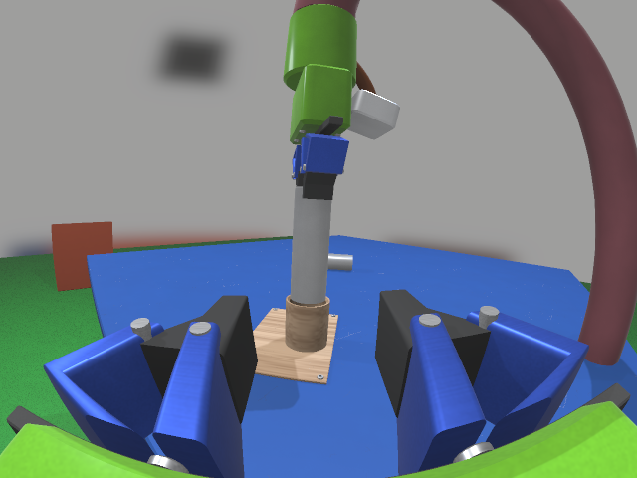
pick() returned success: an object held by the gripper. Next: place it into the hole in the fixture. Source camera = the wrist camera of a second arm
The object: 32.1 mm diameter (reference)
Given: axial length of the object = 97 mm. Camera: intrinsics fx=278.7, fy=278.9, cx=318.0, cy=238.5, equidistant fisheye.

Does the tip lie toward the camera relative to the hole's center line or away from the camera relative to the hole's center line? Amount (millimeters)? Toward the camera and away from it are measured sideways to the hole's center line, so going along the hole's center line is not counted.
Unclear from this view: somewhere between 3.0 mm toward and 9.0 mm away. A closer look or another angle would help.
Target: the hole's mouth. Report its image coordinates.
(308, 299)
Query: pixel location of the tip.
(308, 297)
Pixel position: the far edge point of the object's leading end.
(308, 292)
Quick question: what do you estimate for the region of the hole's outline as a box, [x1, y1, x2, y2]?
[289, 293, 326, 305]
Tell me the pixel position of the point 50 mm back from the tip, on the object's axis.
(310, 242)
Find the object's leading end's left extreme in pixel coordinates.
(290, 296)
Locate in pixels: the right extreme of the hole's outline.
(326, 300)
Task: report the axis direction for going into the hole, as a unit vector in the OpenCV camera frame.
[-0.06, 0.99, 0.12]
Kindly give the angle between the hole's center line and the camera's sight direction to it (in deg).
70°
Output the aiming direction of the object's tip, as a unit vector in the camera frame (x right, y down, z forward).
[-0.06, 0.99, 0.12]
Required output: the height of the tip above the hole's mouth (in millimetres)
1.5 mm
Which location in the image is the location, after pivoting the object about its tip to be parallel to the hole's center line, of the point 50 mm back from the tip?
(310, 242)
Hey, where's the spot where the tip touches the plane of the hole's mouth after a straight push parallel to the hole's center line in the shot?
(308, 299)
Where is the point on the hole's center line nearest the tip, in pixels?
(308, 297)
